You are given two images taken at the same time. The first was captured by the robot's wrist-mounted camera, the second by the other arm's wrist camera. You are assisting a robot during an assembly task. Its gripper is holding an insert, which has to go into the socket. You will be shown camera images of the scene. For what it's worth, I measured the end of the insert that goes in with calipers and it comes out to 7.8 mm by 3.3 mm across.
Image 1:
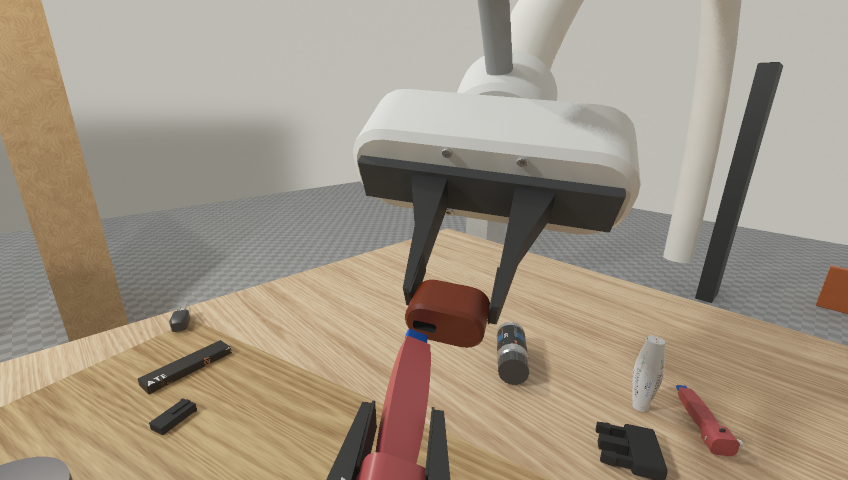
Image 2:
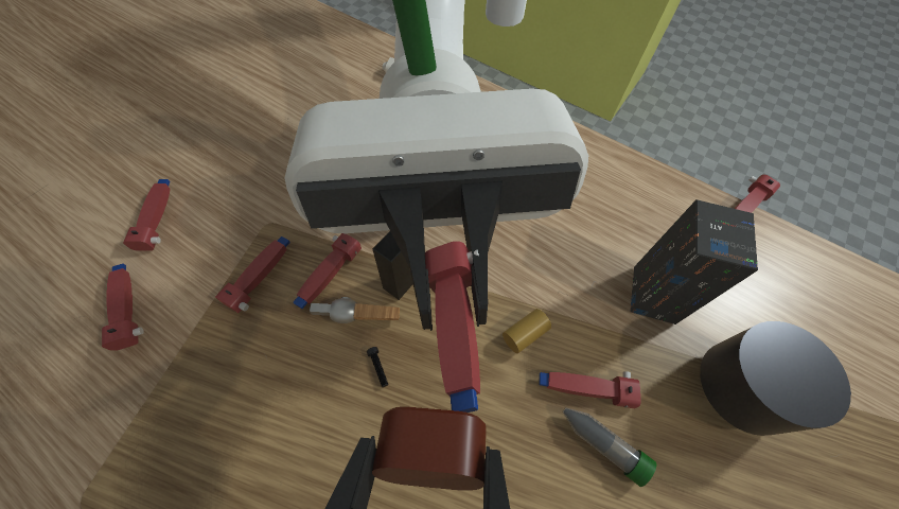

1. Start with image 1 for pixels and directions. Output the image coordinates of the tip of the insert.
(416, 334)

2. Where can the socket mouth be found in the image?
(424, 326)

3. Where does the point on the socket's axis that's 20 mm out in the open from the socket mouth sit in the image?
(407, 368)

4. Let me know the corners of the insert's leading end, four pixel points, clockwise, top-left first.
(408, 327), (428, 335), (425, 341), (405, 333)

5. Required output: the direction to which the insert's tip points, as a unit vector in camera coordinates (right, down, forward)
[0.11, -0.51, 0.85]

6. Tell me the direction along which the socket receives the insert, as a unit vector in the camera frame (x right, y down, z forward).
[0.28, -0.50, 0.82]

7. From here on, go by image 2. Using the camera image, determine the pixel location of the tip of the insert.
(465, 411)

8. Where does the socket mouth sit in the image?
(458, 422)

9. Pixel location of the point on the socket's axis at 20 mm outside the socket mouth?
(463, 359)

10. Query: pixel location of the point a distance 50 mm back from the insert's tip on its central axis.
(450, 278)

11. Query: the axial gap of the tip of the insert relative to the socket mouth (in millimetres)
4 mm

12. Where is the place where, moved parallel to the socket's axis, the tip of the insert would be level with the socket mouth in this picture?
(464, 423)

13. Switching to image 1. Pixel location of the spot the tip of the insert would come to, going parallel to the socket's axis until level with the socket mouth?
(419, 327)

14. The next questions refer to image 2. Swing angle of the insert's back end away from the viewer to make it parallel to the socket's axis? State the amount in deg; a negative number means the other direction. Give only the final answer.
1

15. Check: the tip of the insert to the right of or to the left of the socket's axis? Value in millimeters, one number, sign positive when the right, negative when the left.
2

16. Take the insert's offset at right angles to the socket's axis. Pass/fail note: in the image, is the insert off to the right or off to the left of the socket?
Off to the right

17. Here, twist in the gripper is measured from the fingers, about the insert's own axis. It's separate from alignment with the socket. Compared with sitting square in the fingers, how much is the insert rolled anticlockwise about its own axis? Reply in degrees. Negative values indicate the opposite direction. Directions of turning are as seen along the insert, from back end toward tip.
-22

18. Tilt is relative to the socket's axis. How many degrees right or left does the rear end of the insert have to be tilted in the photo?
10° right.

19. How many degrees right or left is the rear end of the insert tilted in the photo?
10° left.

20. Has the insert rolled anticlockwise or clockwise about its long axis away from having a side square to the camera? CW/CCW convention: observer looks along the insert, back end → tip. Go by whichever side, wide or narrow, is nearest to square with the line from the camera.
Clockwise

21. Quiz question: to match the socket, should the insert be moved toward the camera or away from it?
Toward it

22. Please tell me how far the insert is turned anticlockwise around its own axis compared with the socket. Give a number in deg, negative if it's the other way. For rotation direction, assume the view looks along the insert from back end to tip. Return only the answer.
-22

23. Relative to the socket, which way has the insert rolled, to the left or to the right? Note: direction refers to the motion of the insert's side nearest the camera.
Left

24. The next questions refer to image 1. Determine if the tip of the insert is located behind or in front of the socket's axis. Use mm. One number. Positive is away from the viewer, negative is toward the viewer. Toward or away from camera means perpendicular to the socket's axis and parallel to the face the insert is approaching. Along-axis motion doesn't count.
2
